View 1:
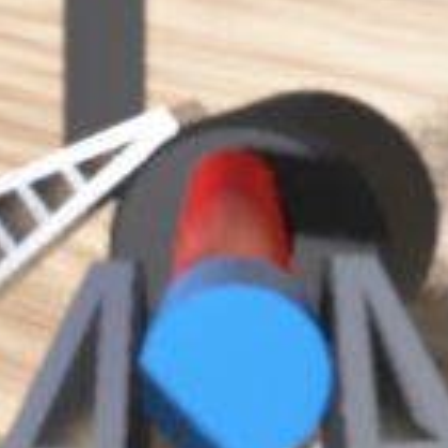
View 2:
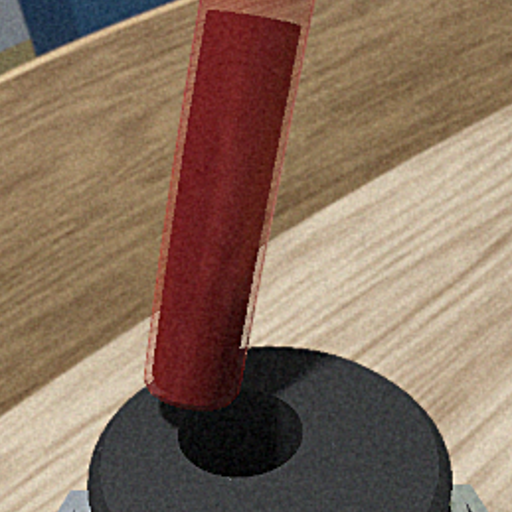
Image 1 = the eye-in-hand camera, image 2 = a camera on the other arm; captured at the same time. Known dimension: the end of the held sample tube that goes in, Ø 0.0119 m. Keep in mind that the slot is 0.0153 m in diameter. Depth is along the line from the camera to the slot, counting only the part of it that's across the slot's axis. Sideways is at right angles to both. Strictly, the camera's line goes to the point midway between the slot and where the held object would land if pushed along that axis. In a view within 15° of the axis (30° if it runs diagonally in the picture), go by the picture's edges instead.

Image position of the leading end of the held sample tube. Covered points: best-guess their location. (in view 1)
[231, 190]

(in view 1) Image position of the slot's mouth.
[243, 236]

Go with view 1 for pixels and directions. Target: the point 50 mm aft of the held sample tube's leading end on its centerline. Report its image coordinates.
[232, 278]

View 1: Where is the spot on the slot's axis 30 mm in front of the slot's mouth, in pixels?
[163, 289]

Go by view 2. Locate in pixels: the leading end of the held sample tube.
[190, 390]

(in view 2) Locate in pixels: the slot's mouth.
[240, 431]

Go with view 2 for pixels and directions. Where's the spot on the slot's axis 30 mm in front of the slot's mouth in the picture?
[226, 209]

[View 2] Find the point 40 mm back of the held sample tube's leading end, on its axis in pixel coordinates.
[246, 59]

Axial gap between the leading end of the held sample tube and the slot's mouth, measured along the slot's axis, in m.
0.0033 m

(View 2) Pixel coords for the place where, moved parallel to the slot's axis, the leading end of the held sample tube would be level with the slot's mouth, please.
[193, 409]

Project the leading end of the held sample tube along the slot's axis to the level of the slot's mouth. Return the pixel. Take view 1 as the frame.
[238, 186]

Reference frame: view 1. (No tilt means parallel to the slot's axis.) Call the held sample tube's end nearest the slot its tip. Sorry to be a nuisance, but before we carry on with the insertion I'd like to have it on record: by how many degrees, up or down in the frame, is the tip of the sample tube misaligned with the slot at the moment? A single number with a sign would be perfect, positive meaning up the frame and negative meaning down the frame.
+9.7°

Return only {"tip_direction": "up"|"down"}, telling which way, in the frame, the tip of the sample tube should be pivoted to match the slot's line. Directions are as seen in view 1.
{"tip_direction": "down"}

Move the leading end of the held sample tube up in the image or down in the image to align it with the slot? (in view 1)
Down

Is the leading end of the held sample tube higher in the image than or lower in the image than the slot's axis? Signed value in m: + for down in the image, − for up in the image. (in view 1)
-0.0065

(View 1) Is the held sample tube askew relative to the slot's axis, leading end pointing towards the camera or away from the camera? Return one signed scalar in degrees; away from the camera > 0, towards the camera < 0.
17.1

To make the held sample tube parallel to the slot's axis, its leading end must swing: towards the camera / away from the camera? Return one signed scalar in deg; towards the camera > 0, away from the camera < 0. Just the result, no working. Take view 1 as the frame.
17.1

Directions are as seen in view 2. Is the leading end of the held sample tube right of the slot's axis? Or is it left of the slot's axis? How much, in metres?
Left, 0.0056 m

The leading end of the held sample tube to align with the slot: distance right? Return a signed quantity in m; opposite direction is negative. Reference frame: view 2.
0.0056
